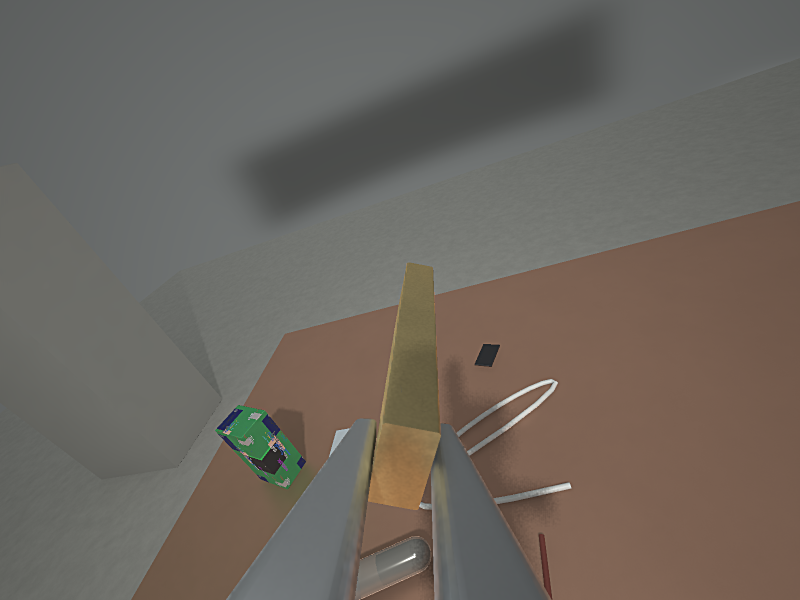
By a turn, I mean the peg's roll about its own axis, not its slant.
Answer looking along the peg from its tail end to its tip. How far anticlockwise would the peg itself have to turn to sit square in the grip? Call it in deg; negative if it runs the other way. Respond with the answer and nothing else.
8

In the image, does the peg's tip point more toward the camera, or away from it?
away

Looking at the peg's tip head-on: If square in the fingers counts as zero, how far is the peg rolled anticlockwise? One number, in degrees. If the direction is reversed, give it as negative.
8

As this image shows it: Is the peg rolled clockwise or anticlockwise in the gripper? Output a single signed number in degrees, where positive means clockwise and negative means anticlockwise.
8
